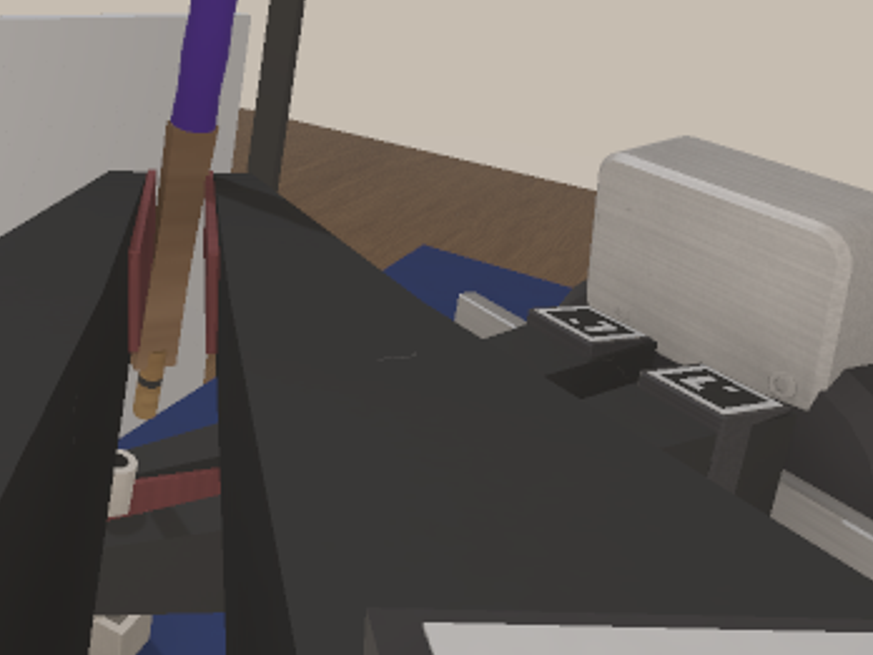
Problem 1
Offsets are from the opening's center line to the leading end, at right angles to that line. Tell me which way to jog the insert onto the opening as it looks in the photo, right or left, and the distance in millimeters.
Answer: Left, 3.0 millimeters
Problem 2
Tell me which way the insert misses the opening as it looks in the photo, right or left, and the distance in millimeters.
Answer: Right, 3.0 millimeters
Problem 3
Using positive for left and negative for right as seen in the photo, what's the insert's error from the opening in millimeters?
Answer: -3.0 mm
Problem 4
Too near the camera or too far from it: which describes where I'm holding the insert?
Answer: Too far from it.
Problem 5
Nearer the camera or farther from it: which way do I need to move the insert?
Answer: Nearer the camera.
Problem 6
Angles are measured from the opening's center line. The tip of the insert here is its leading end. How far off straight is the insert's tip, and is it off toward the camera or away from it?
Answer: 14°, away from the camera
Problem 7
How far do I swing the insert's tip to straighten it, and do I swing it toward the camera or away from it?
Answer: 14°, toward the camera
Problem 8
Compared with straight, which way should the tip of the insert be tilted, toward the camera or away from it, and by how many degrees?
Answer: Toward the camera, 14°
